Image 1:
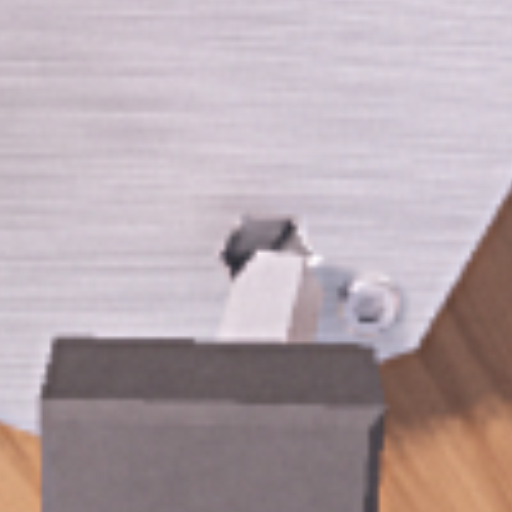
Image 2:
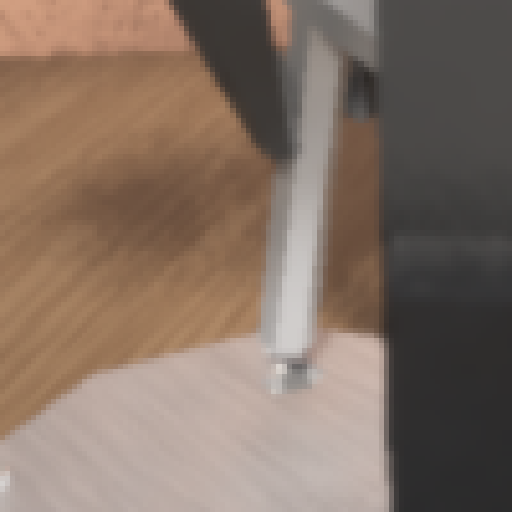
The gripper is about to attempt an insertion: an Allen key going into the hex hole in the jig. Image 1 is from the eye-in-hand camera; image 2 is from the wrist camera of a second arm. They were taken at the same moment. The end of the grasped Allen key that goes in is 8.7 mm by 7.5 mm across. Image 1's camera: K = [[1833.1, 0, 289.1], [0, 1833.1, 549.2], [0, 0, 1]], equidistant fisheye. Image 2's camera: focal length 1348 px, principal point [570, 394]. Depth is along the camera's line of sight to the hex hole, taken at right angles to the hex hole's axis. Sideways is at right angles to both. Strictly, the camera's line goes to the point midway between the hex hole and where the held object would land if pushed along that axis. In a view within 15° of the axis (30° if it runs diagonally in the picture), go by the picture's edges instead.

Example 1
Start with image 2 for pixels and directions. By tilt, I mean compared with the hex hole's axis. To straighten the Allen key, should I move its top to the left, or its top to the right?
Top to the left
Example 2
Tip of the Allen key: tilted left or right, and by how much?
Left by 16°
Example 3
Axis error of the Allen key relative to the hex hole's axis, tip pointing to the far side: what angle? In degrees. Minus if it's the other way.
12
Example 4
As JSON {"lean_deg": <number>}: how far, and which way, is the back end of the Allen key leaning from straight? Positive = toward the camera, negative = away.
{"lean_deg": 12}
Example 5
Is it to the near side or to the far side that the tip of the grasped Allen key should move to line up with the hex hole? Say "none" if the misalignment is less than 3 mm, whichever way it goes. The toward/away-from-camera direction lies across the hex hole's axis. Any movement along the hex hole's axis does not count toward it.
none
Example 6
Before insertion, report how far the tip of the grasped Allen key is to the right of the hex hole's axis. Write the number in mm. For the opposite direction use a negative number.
0
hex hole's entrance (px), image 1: [267, 256]
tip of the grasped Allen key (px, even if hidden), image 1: [279, 284]
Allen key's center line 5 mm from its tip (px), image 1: [272, 312]
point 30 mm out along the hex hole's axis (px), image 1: [335, 399]
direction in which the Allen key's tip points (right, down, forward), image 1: [0.13, -0.64, 0.76]
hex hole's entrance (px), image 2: [293, 377]
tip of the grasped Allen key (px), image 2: [285, 343]
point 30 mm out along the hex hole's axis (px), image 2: [251, 205]
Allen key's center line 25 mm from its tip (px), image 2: [301, 209]
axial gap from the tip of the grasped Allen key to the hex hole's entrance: 6 mm
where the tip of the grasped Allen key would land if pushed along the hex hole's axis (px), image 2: [294, 377]
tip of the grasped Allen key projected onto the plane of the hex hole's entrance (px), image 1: [267, 257]
